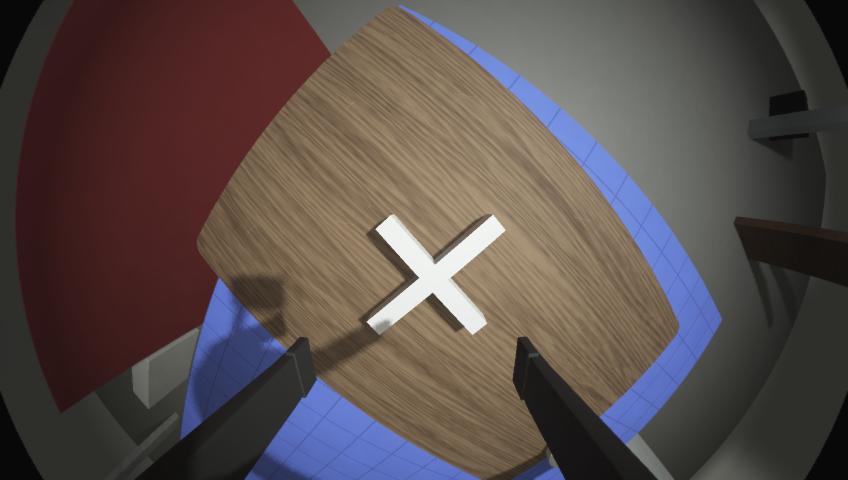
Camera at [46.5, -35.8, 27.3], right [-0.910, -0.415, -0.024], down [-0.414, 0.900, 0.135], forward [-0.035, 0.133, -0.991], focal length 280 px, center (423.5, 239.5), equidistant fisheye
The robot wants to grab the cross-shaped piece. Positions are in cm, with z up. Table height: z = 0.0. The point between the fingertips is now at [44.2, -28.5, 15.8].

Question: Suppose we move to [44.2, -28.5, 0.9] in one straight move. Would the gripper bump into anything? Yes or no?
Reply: No

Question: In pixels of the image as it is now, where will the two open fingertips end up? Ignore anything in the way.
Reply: [370, 280] and [472, 279]
